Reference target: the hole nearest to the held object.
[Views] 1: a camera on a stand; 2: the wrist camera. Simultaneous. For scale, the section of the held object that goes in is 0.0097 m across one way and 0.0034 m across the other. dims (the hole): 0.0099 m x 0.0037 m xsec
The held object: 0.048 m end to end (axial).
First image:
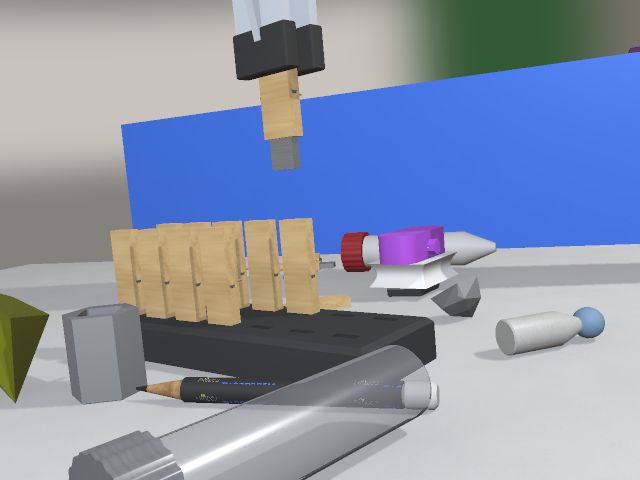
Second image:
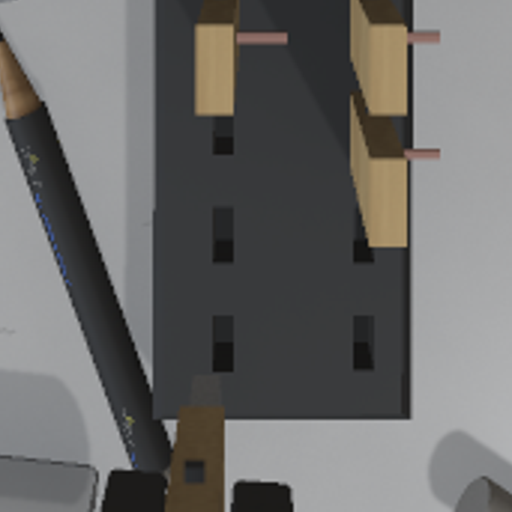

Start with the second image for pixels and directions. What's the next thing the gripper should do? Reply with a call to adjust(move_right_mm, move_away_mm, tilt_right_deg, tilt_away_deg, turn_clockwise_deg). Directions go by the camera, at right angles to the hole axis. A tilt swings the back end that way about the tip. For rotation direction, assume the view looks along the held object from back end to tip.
adjust(0.0, 0.1, 0, 0, 0)

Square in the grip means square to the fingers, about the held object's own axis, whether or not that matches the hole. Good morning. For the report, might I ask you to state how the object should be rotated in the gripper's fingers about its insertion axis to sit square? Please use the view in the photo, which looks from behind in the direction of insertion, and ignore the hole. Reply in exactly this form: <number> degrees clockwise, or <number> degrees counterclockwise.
5 degrees clockwise

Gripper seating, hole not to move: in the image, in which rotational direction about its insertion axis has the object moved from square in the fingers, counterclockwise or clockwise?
Counterclockwise
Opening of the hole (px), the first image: (301, 331)
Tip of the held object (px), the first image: (286, 169)
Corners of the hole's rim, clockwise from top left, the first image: (287, 331), (293, 328), (315, 331), (309, 333)
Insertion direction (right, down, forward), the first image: [0.09, 0.99, 0.10]
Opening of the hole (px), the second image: (223, 235)
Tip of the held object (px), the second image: (206, 410)
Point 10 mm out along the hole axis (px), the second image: (221, 258)
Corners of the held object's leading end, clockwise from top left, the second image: (194, 374), (220, 374), (219, 447), (193, 447)
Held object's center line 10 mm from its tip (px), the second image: (202, 457)
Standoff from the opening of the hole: 56.5 mm
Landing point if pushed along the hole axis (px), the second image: (223, 235)
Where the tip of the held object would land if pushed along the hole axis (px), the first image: (301, 331)
